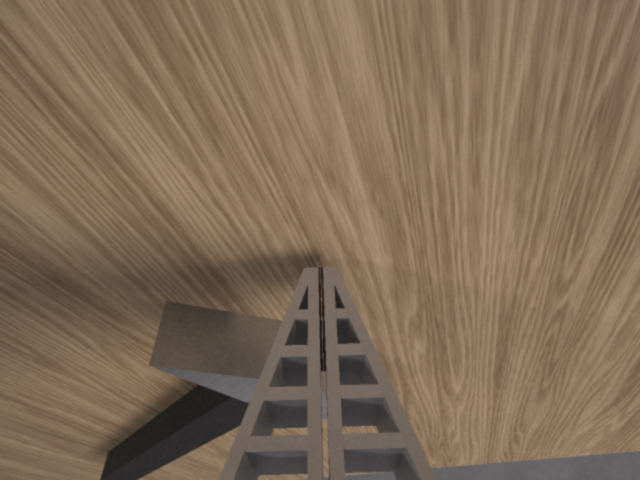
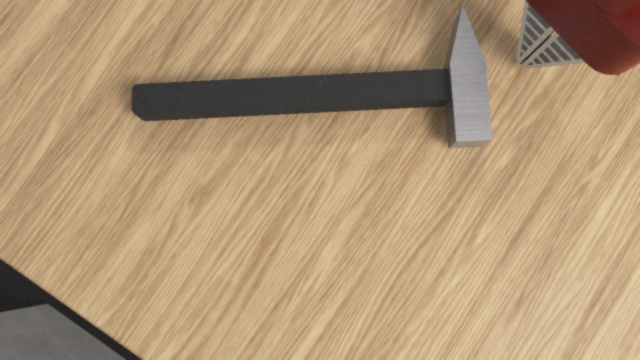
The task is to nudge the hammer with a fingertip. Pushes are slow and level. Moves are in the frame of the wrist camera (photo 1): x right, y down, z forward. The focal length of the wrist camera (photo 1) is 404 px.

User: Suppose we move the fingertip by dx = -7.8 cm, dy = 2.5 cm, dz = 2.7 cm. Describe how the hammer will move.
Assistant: It slides, and turns counterclockwise by about 25° (seen from above).

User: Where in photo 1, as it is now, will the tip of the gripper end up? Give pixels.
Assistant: (121, 339)

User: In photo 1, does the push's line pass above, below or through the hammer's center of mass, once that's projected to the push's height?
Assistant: Above it
